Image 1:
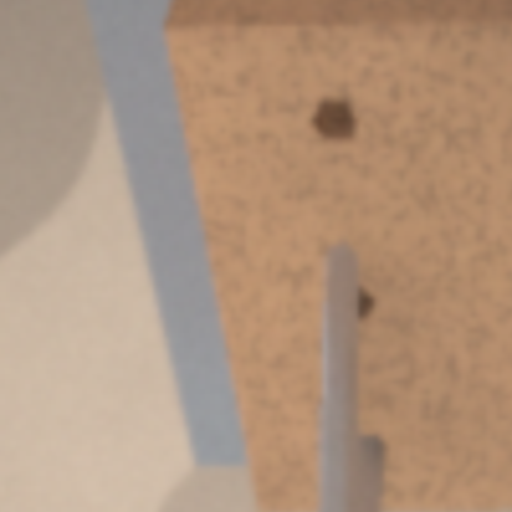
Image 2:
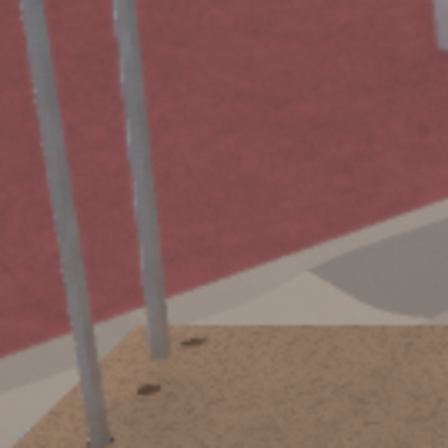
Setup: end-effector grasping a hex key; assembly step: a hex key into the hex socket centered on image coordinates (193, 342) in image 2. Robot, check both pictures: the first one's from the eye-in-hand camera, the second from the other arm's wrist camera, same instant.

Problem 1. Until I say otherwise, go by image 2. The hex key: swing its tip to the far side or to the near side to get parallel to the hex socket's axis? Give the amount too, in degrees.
Near side, 1°

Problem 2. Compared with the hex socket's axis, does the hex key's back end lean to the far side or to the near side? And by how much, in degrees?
Near side, 1°

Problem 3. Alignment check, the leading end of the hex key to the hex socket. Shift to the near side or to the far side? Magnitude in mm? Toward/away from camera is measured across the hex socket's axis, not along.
Far side, 9.6 mm

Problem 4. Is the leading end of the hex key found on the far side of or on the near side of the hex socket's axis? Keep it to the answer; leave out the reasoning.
Near side

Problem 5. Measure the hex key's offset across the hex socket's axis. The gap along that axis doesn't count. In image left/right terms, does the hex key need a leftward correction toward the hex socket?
No

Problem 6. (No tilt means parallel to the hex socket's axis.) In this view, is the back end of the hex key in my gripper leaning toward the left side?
No

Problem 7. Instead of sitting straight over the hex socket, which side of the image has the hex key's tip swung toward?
Left

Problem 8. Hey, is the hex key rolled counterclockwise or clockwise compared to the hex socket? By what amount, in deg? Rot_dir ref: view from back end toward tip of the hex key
Unclear from this view: probably between 17° clockwise and 16° counterclockwise. I'd look again from closer, or from another side.

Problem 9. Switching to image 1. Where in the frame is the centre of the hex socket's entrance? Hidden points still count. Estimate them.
(335, 122)

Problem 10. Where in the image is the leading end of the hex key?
(342, 256)

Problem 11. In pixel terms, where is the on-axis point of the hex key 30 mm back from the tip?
(339, 483)

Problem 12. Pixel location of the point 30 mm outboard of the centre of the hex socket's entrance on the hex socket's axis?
(314, 342)

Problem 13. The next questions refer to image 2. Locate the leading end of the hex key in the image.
(161, 356)

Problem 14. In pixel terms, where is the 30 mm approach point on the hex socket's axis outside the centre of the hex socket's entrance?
(165, 148)

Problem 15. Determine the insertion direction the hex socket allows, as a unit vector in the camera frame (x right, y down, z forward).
[0.10, 0.96, 0.25]

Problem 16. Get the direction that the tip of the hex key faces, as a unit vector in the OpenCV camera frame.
[0.06, 0.97, 0.25]

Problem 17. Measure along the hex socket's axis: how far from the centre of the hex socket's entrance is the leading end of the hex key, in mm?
2.2 mm

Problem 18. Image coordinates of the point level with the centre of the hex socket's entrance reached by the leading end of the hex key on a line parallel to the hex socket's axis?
(163, 371)

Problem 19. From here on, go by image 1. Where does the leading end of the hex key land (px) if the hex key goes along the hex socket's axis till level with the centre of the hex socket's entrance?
(343, 242)
